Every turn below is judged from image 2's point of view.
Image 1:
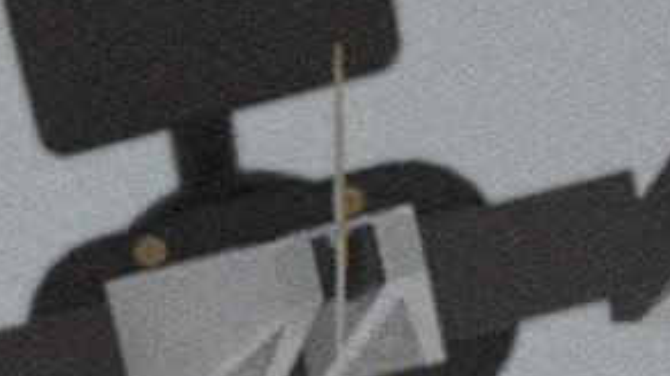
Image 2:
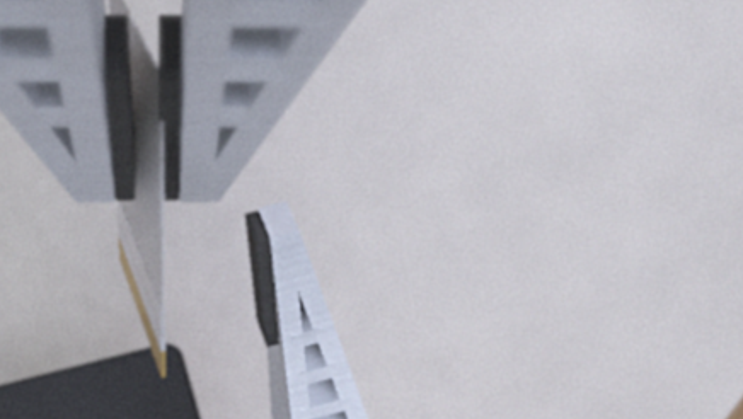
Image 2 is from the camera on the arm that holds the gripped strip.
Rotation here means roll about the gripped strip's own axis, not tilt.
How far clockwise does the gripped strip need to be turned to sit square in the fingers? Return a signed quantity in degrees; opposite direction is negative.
+14
